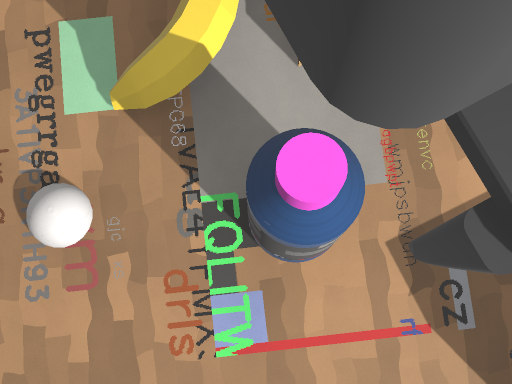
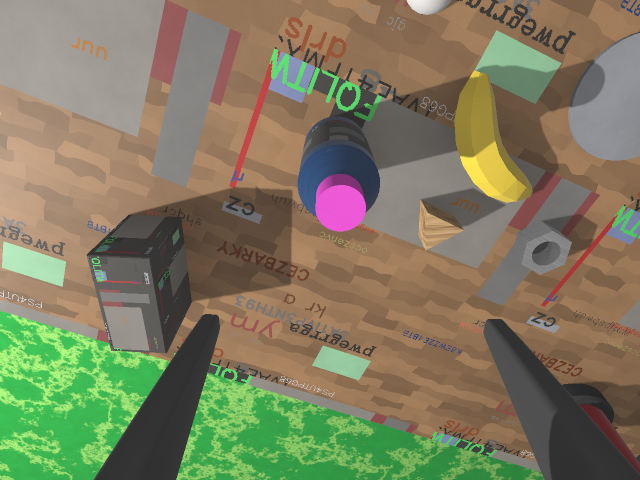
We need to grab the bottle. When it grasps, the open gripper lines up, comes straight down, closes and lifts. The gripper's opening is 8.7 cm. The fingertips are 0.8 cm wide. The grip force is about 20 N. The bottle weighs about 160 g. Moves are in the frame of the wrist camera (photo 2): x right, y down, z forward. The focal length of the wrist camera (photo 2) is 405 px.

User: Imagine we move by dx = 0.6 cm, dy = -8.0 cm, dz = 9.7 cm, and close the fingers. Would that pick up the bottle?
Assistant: No.

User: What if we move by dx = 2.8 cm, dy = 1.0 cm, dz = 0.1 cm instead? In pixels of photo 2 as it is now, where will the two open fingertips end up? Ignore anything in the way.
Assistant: (303, 352) and (566, 356)

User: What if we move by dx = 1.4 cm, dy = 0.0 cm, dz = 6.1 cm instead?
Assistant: (281, 296) and (462, 299)

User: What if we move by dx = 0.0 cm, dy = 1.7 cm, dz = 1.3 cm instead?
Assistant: (228, 360) and (470, 364)

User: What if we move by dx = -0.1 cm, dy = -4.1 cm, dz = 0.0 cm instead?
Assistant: (216, 197) and (481, 201)

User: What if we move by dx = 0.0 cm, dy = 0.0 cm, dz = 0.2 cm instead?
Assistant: (220, 320) and (482, 325)

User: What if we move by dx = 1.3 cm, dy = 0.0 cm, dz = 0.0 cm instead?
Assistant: (257, 322) and (522, 326)

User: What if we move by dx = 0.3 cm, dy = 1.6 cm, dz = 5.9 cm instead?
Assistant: (256, 331) and (440, 334)
